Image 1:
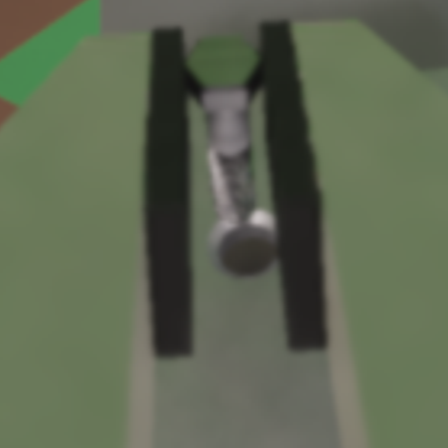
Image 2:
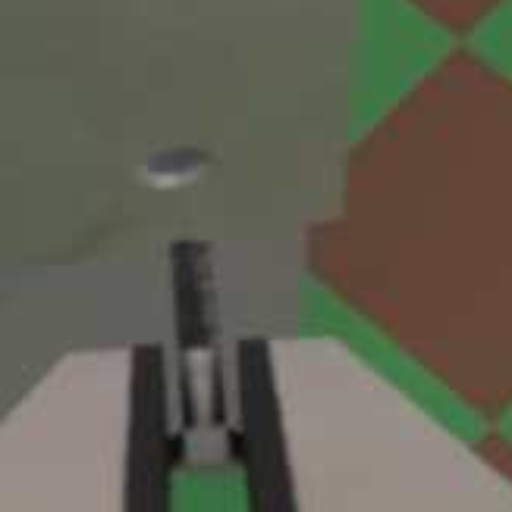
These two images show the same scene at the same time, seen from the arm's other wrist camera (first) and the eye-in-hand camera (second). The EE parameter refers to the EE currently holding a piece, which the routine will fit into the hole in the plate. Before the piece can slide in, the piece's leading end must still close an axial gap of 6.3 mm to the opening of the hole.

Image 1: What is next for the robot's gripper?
Tilt the piece's back end 6 deg left and 3 deg closer to the camera, pivoting on its leading end. Shift the piece 1.0 mm farther from the camera. Then push it straight in.
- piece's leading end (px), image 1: (235, 209)
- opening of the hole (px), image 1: (246, 244)
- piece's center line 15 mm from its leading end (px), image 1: (223, 69)
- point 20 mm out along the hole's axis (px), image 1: (203, 83)
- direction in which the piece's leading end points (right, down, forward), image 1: [0.11, 0.65, 0.75]
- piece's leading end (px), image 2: (190, 243)
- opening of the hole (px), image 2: (176, 168)
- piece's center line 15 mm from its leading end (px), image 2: (206, 454)
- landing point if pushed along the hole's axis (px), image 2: (175, 161)
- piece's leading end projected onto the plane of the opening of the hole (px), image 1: (247, 257)
